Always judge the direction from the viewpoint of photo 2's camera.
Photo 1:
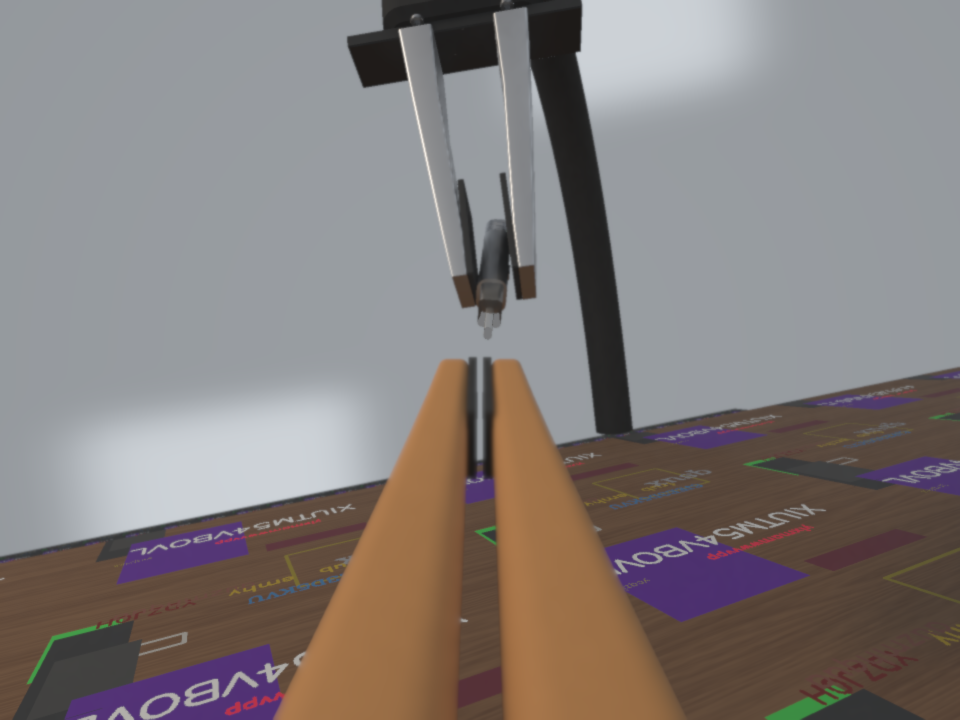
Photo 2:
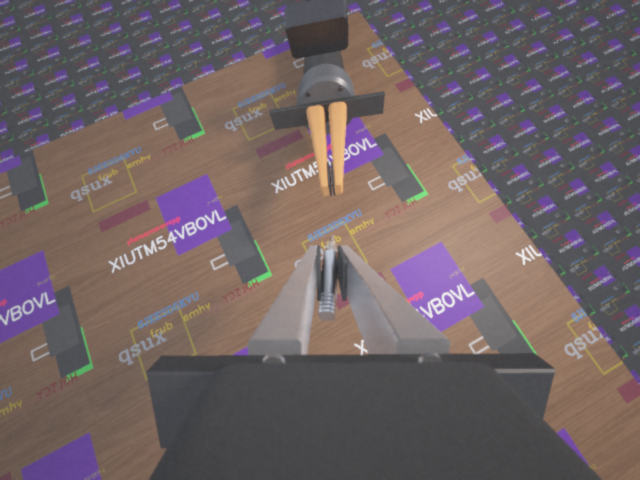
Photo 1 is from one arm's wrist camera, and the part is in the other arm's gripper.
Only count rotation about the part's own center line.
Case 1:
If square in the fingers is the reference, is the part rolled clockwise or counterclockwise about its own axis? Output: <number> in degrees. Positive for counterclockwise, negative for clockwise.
11.5
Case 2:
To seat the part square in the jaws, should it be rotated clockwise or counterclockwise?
Clockwise
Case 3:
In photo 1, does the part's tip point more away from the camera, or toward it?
Toward
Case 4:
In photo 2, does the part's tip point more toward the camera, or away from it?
Away
